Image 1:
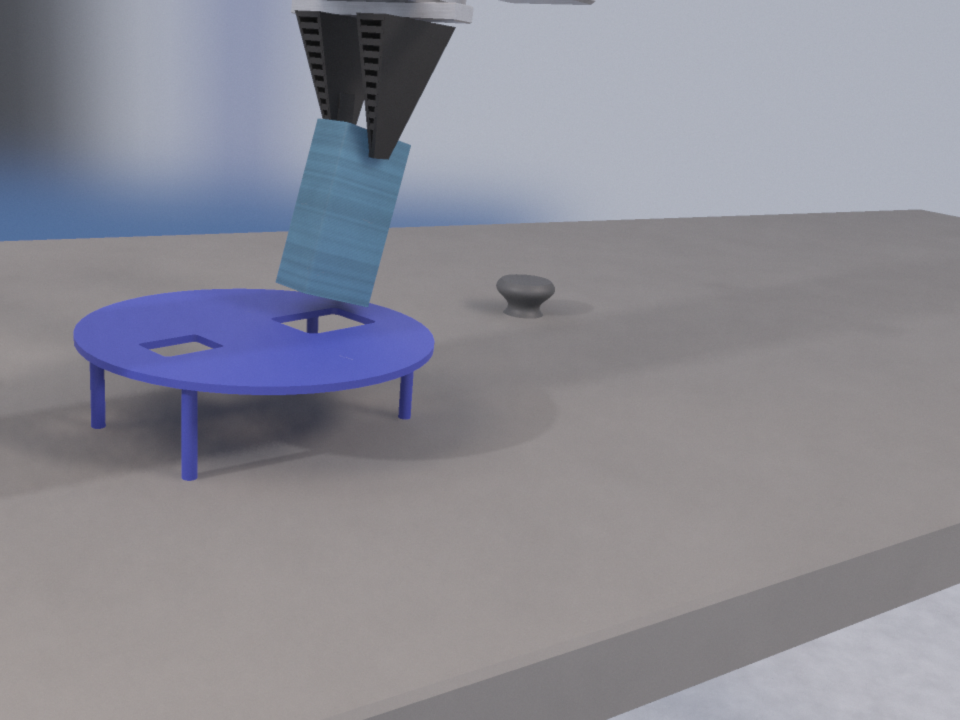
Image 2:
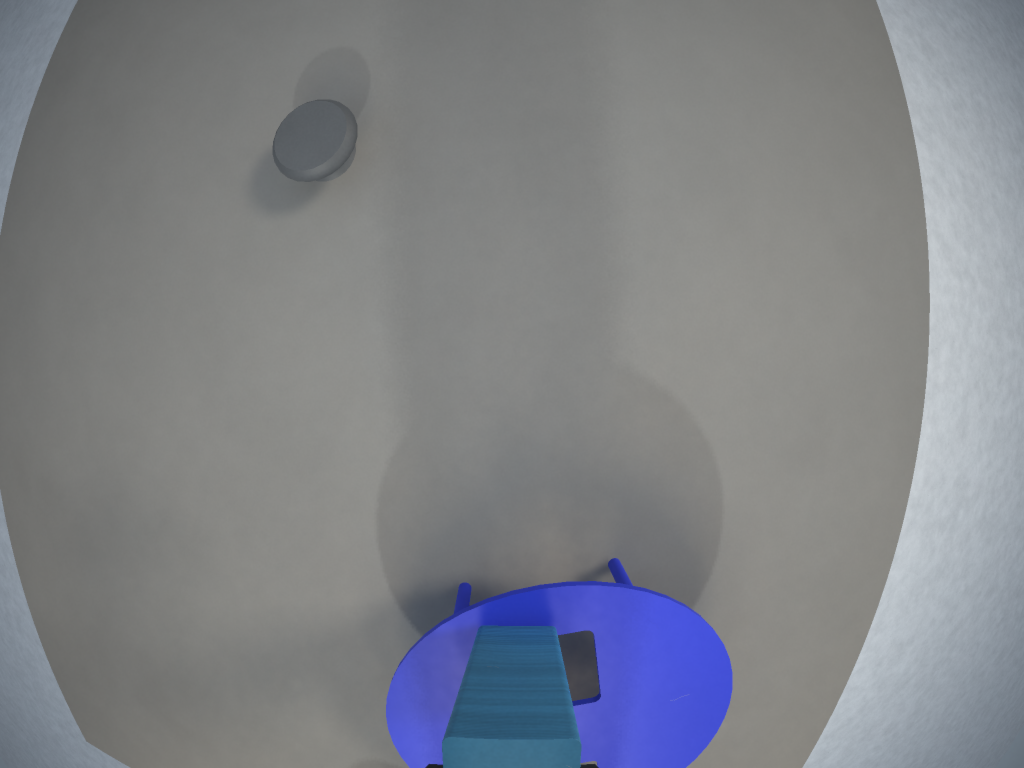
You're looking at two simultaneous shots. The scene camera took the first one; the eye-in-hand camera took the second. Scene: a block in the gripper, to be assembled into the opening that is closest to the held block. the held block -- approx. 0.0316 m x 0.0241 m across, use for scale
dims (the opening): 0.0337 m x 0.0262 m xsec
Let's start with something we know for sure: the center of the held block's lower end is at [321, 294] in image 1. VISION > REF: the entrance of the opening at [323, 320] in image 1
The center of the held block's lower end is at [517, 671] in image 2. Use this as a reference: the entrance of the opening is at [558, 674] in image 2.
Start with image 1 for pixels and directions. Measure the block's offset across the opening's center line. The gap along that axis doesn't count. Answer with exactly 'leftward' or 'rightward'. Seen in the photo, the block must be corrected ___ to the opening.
rightward

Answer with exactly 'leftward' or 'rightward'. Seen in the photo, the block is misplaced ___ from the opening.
leftward

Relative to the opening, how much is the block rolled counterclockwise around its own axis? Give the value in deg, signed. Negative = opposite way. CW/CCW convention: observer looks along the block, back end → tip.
-9

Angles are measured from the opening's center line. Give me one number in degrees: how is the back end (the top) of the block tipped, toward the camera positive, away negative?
-10°

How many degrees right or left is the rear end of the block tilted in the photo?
12° right.

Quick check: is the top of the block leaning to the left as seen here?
No.

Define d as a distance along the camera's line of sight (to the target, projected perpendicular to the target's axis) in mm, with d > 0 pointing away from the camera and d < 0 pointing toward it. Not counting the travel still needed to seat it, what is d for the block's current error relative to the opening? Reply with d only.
16

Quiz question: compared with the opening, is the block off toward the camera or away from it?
Away from it
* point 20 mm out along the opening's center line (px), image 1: [325, 270]
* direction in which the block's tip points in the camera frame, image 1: [-0.27, 0.96, 0.08]
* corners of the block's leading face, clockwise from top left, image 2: [477, 625], [556, 625], [554, 712], [479, 711]
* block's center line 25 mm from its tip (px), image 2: [515, 707]
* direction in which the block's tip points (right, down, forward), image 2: [0.03, 0.20, 0.98]
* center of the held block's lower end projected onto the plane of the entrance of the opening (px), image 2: [516, 659]
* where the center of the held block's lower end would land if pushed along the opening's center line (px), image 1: [321, 309]
